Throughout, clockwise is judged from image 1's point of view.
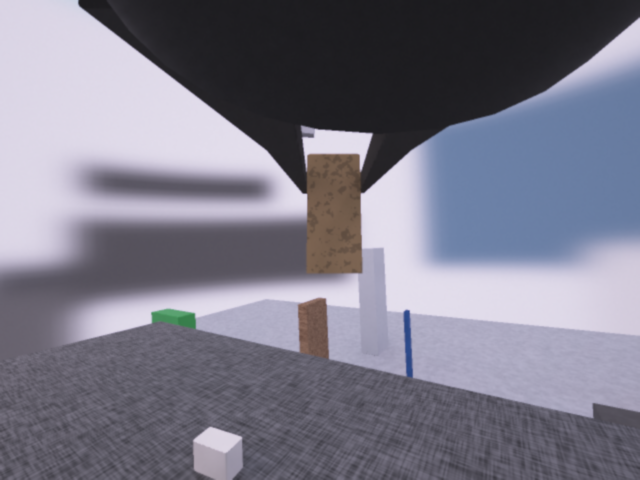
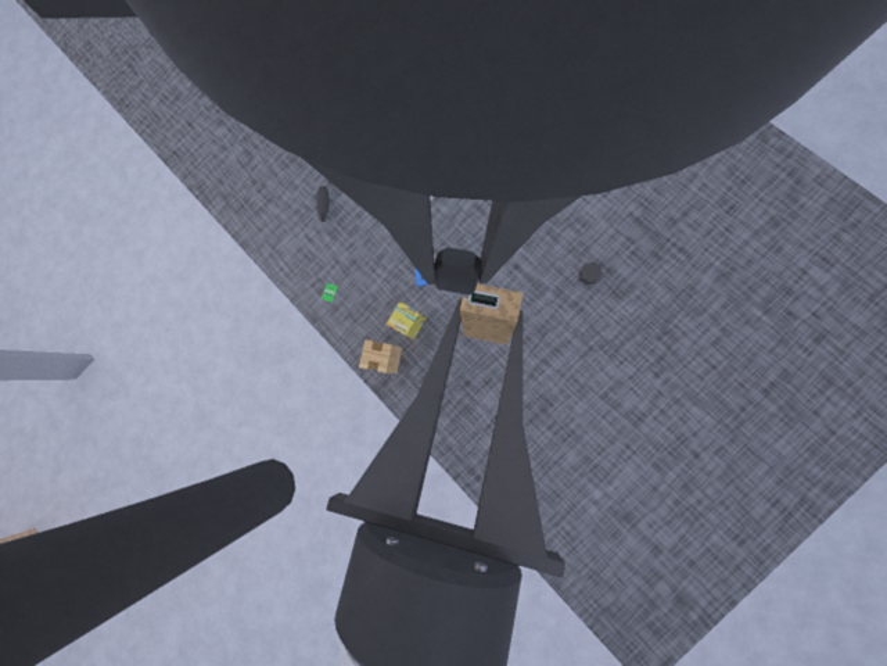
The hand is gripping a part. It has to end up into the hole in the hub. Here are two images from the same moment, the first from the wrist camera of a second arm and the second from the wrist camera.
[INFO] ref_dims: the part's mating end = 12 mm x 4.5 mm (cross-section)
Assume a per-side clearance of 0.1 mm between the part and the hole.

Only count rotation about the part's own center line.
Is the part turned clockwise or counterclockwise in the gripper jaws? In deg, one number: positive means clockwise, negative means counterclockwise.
-12.2
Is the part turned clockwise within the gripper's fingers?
No
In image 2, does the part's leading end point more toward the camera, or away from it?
Away
